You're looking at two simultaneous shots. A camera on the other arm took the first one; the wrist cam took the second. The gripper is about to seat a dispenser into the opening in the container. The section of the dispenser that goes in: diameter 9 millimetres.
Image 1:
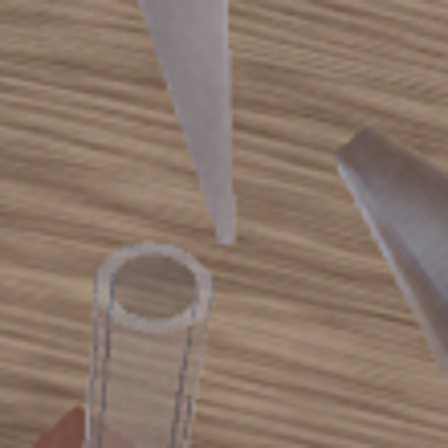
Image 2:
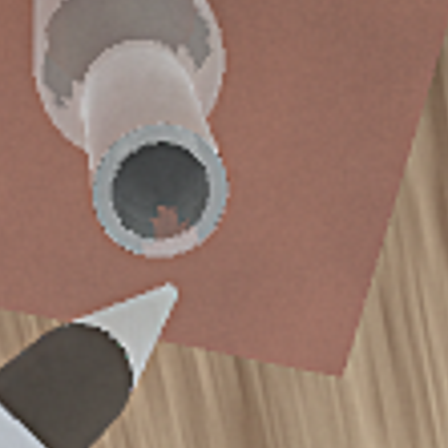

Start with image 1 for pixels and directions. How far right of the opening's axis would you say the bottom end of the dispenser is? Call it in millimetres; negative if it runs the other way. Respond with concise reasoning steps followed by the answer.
Leading end at [226, 238], opening at [154, 286]
Gap along the axis ≈ 12.3 mm
Pushed straight in, it lands at [214, 309]
Its miss has a component of 62.2 px right
Scale that way ≈ 8.37 px/mm
Offset = 62.2 / 8.37 = 7.4 mm
So: 7.4

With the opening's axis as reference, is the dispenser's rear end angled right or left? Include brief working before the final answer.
Leading end at [226, 238]
30 mm back along its center line: [194, 57]
If it were straight, that would be at [262, 26]
The difference has a component of 63.0 px left
At about 10.57 px/mm, that's 63.0 / 10.57 = 6.0 mm
Its rear end leans asin(6.0 / 30) = 12° that way, so its leading end points right
So: left

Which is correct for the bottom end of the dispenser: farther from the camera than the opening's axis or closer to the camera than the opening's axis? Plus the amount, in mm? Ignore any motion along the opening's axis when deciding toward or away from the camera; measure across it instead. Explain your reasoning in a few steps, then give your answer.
Image 1: leading end at [226, 238], opening at [154, 286]
Image 2: leading end at [168, 293], opening at [160, 191]
Let g be the gap along the axis, d the offset away from image 1's camera, and s the offset to the right in image 1
s ≈ 7.4 mm
In image 1 it looks 6.3 mm out along the axis: 0.67 g + 0.74 d - 0.03 s = 6.3
In image 2 it looks -1.6 mm across the axis (right is positive): 1.0 d + 0.09 s = -1.6
Solving: g = 12.2 mm, d = -2.3 mm
So: 2.3 mm closer

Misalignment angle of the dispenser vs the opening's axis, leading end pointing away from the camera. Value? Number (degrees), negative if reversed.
10
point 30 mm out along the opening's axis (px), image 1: [176, 96]
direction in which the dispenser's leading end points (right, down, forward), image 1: [0.16, 0.39, 0.91]
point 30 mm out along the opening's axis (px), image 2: [178, 267]
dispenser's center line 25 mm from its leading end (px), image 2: [124, 335]
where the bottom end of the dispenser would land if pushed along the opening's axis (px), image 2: [161, 261]
